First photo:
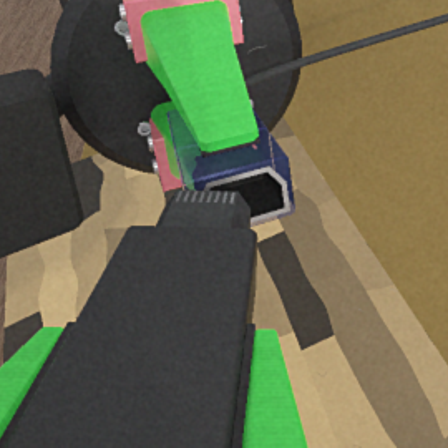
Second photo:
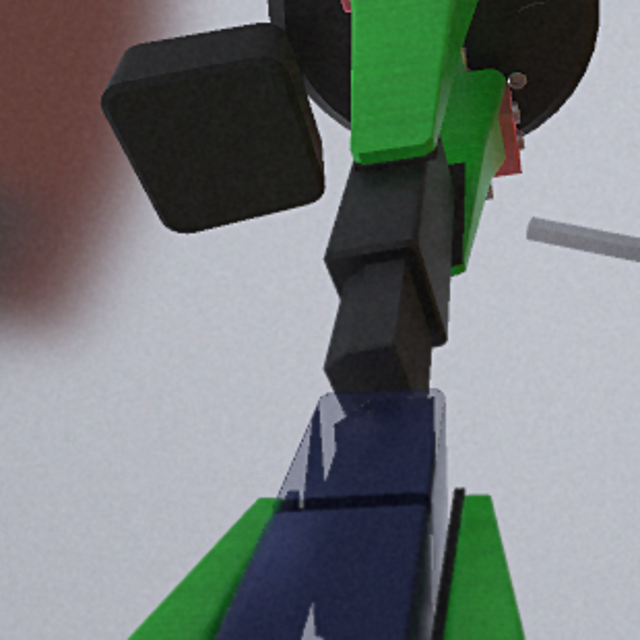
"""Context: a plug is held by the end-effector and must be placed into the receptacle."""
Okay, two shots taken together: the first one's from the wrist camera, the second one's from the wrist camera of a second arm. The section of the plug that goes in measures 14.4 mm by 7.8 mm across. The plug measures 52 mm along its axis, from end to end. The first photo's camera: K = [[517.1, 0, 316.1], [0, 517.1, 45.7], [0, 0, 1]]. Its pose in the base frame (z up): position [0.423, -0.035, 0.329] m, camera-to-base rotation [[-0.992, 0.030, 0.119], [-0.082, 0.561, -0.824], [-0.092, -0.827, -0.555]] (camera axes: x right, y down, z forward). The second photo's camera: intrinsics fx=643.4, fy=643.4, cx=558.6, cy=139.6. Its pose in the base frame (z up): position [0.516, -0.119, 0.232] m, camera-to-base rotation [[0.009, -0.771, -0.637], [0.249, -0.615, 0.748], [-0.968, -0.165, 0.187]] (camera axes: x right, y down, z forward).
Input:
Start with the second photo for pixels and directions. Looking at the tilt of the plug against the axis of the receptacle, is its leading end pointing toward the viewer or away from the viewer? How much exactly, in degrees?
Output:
17° away
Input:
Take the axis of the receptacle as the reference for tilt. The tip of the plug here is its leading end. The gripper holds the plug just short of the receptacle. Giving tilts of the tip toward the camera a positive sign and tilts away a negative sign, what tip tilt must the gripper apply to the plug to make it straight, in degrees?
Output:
+17°
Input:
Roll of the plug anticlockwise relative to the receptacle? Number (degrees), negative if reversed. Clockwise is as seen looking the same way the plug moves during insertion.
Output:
-10
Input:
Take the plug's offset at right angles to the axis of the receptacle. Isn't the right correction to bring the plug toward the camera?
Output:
No
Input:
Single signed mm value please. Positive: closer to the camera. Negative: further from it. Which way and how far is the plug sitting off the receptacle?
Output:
5.8
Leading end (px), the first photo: (208, 211)
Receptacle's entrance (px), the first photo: (242, 199)
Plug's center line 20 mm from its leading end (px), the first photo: (182, 293)
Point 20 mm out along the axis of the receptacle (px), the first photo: (272, 265)
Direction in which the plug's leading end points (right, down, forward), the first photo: [-0.04, -0.23, 0.97]
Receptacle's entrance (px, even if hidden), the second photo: (386, 470)
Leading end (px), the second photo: (374, 396)
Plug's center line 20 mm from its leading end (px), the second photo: (394, 266)
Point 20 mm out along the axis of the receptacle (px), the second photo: (411, 361)
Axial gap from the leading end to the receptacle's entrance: 3.3 mm
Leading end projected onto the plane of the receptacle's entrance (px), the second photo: (368, 415)
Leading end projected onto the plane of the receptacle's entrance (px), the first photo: (205, 201)
